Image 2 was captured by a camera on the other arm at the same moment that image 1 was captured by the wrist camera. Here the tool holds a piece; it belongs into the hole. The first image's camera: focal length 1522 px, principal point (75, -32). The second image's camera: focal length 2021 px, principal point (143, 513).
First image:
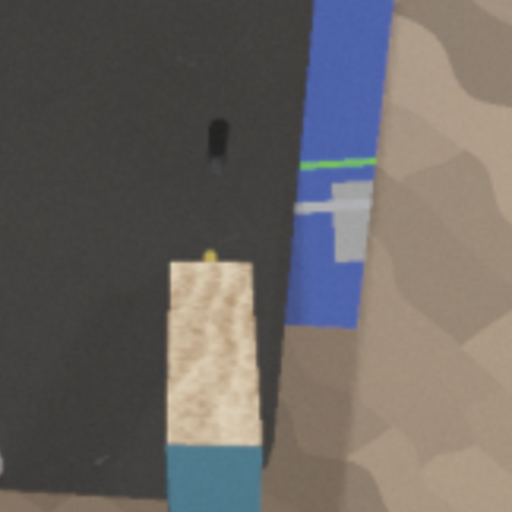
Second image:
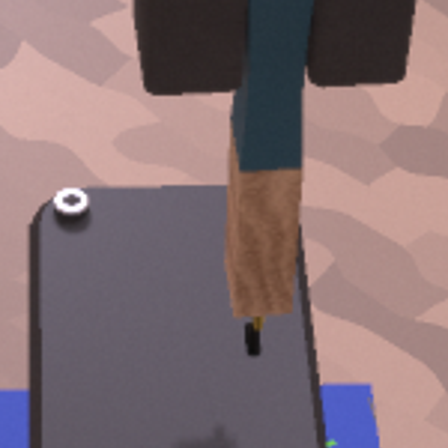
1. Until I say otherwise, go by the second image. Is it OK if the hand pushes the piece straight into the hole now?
No. Twist the piece 3.4° clockwise, as seen from its rear end. Move the piece 6.9 mm away from the camera. Then guide it straight in.
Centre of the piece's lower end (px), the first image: (210, 274)
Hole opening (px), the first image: (217, 146)
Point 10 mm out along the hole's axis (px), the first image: (222, 199)
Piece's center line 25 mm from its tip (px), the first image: (213, 469)
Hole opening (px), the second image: (252, 339)
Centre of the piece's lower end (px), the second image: (256, 315)
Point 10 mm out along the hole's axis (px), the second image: (257, 282)
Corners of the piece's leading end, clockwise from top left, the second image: (248, 299), (258, 298), (263, 330), (254, 331)
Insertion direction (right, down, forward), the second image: [-0.01, 0.62, 0.78]
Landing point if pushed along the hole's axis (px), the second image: (250, 380)
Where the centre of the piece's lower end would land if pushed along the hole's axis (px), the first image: (206, 209)
